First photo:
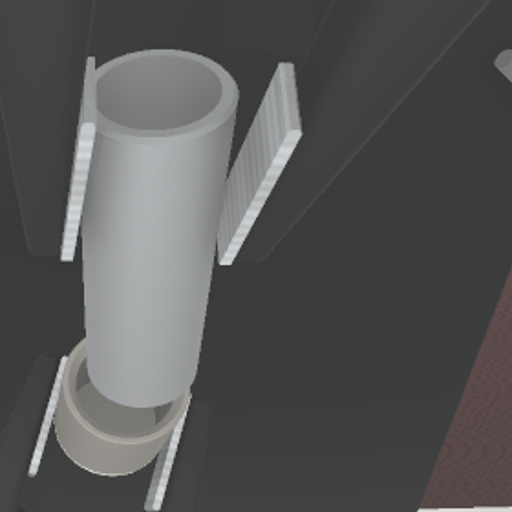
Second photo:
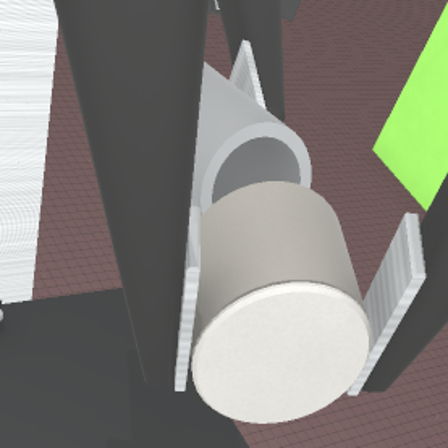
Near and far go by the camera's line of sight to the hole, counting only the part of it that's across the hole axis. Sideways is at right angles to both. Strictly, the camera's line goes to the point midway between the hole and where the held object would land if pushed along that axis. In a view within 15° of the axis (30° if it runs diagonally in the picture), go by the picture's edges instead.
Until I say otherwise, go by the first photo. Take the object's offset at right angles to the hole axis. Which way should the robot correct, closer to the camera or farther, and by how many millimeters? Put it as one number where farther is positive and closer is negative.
+2.8 mm
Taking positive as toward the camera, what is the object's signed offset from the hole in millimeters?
+2.8 mm
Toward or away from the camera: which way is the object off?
Toward the camera
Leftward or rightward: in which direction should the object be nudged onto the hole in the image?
Leftward
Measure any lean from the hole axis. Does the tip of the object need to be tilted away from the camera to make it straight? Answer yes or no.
yes
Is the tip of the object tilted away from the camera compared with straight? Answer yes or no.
no
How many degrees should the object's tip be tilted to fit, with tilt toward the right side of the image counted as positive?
-13°
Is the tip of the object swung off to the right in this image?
Yes.
